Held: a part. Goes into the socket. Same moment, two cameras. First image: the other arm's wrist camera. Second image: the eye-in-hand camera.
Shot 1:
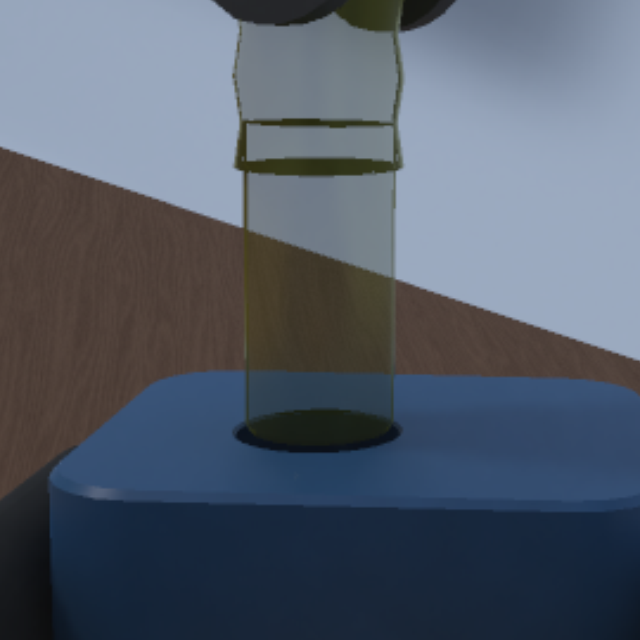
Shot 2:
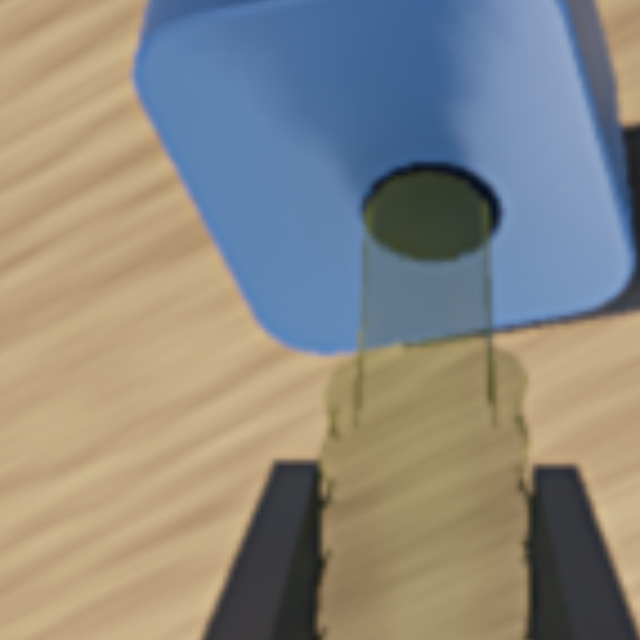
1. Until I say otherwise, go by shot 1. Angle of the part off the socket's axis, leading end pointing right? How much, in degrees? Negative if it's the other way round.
0
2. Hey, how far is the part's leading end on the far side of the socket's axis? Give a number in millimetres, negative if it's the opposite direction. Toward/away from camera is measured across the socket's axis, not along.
+0.3
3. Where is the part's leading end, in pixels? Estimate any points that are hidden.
[320, 426]
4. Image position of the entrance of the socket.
[318, 430]
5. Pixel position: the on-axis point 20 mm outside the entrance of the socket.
[318, 150]
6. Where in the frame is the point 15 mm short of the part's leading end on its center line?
[319, 219]
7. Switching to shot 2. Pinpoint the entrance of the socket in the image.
[431, 213]
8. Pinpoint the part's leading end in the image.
[427, 215]
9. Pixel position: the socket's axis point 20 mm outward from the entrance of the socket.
[428, 399]
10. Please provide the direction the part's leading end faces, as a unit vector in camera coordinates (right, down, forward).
[0.00, -0.71, 0.71]
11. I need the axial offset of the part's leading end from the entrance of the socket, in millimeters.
0.2
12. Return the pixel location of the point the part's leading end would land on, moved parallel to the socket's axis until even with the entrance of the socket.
[427, 213]
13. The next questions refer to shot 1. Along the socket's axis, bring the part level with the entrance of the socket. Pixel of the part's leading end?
[320, 428]
